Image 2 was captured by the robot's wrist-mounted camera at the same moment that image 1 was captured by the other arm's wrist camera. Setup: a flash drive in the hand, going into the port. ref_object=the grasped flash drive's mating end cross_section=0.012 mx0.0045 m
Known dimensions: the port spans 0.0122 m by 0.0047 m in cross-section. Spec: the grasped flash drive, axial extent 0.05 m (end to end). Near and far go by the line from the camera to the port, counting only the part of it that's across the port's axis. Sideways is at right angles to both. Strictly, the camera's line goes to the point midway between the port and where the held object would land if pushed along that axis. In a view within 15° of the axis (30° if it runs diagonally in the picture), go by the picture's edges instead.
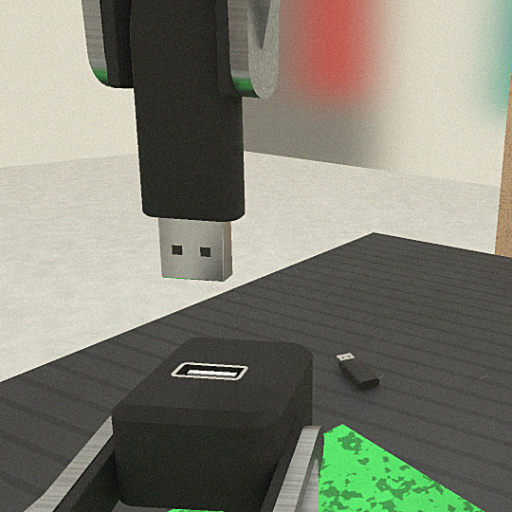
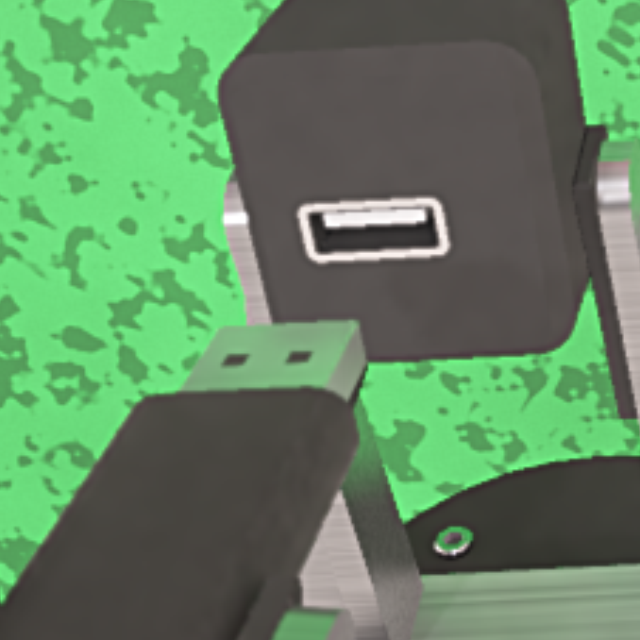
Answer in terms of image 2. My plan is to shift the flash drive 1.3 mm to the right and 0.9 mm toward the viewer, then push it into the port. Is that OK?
Yes. It's already straight, so go ahead.
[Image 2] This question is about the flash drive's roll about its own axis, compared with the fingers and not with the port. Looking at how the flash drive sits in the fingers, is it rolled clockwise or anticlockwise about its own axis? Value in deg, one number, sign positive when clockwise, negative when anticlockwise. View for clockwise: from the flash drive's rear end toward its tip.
-9
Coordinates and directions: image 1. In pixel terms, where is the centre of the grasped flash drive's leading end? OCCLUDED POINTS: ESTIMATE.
(197, 276)
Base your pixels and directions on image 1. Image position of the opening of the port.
(210, 371)
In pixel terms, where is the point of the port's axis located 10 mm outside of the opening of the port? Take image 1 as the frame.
(208, 325)
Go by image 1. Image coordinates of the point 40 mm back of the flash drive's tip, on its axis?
(187, 59)
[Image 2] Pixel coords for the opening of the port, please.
(374, 229)
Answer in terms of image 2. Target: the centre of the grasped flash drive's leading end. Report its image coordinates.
(293, 344)
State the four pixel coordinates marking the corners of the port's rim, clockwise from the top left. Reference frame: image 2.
(306, 211), (433, 204), (441, 247), (315, 254)
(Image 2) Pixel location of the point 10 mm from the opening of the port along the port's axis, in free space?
(344, 283)
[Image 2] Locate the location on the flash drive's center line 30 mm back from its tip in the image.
(163, 575)
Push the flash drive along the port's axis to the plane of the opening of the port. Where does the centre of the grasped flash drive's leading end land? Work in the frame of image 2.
(357, 230)
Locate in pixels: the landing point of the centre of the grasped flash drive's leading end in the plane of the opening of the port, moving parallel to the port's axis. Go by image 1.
(202, 370)
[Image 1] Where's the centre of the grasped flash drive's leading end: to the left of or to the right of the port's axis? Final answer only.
Left
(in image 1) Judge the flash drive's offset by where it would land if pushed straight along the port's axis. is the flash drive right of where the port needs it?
no
